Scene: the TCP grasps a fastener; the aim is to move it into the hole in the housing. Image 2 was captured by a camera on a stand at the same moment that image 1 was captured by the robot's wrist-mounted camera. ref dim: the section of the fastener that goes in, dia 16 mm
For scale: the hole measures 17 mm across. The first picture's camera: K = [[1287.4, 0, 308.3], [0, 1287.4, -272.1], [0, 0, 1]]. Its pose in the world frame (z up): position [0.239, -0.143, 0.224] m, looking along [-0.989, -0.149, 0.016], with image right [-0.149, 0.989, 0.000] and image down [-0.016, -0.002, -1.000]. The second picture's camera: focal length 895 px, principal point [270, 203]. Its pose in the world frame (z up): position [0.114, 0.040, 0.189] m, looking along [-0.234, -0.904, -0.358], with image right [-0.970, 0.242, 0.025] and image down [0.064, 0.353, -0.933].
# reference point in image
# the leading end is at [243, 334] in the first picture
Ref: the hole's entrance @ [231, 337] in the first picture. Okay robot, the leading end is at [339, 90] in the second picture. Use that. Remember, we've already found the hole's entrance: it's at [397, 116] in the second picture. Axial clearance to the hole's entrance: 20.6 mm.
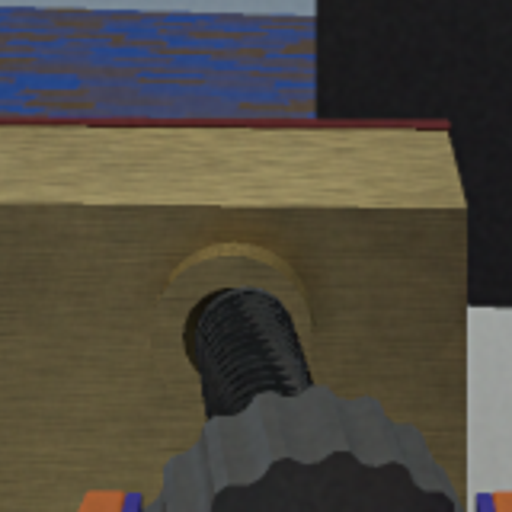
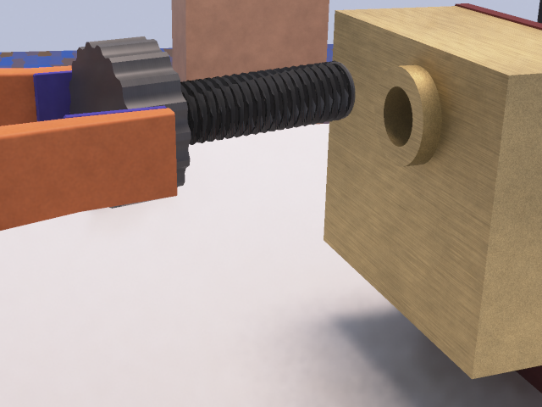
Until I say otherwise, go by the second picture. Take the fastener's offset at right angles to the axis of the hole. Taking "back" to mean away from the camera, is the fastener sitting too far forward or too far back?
too far forward
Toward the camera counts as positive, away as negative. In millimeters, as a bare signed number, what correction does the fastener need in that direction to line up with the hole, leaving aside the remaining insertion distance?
-6.4
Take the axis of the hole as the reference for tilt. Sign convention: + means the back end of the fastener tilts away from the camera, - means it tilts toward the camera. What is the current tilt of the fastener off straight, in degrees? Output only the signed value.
-11
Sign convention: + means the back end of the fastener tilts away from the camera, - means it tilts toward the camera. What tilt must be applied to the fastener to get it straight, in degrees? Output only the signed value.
+11
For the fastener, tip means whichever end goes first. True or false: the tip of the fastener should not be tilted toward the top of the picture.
True
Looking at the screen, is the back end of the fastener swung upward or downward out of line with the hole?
downward
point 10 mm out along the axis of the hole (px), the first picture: [226, 364]
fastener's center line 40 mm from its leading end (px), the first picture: [280, 479]
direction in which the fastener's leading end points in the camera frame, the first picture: [-0.17, 0.00, 0.99]
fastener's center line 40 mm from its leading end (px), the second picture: [207, 110]
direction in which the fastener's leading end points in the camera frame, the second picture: [0.85, -0.19, 0.50]
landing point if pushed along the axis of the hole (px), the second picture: [407, 85]
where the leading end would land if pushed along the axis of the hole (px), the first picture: [253, 280]
